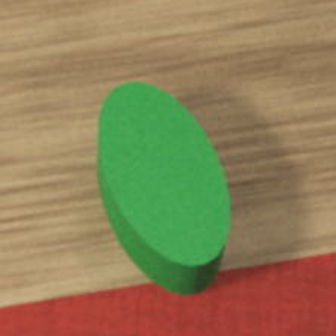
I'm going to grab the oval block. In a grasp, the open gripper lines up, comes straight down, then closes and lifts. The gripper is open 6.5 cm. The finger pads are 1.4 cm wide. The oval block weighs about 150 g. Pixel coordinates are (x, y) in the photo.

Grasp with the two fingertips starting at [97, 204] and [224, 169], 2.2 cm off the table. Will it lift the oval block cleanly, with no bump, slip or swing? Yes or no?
Yes
